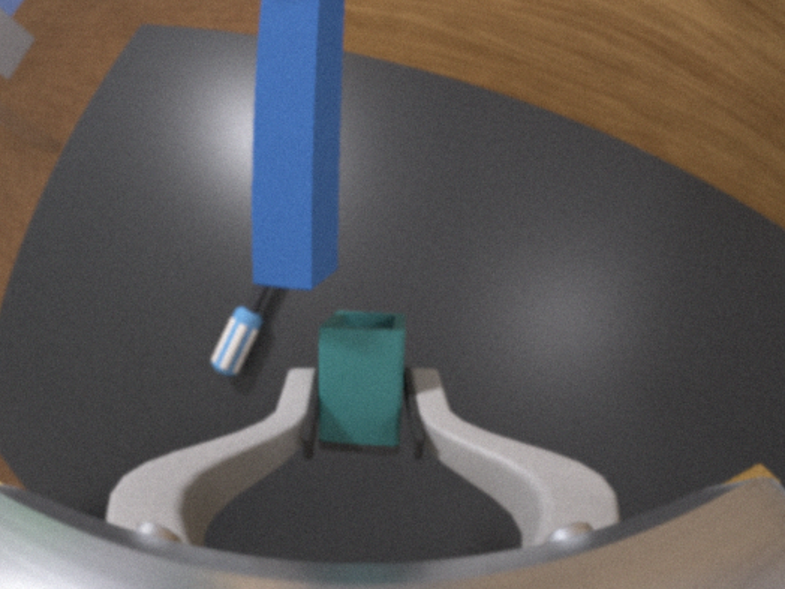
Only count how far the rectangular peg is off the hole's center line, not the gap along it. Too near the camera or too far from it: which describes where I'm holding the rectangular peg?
Too near the camera.
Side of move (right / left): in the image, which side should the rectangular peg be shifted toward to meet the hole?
Right
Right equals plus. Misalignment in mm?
-14.8 mm
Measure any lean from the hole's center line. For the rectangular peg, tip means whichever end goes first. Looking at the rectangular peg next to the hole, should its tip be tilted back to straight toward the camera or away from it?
Its tip should be tilted back toward the camera.
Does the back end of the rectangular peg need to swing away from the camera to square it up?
Yes
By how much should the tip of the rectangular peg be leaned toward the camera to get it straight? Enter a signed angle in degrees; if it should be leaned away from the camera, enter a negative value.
10°
